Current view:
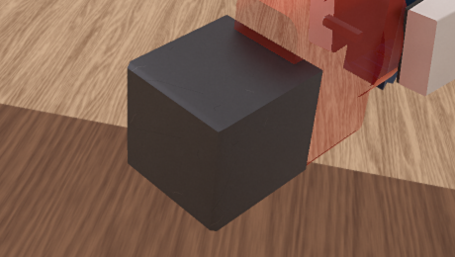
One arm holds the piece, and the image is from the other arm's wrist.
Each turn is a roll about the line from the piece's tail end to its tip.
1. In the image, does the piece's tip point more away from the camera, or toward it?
Toward

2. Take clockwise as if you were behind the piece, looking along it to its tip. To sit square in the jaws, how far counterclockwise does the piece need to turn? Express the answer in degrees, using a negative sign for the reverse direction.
-4

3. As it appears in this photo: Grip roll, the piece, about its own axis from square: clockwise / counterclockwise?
Clockwise

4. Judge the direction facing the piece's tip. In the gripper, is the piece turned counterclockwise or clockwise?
Clockwise
